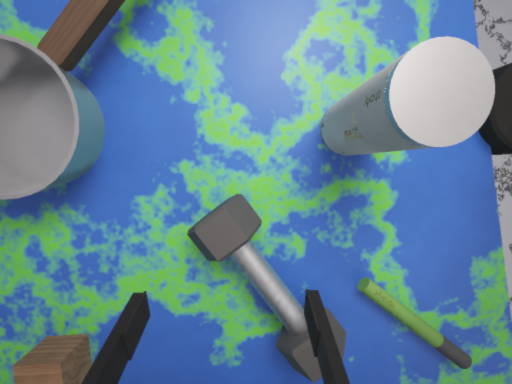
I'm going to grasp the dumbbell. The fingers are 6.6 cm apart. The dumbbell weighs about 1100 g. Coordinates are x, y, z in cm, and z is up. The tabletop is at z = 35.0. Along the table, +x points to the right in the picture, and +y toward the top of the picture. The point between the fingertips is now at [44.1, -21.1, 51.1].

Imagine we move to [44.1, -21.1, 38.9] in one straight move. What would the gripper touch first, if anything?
The dumbbell

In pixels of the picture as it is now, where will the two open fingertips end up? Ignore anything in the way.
[200, 231] and [276, 231]

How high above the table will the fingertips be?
3.9 cm

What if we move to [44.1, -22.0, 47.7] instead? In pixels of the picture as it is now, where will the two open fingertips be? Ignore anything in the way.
[172, 288] and [292, 286]

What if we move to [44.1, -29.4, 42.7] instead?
[193, 351] and [280, 349]

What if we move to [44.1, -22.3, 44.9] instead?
[184, 272] and [285, 270]

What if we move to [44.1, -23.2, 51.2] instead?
[149, 352] and [304, 349]
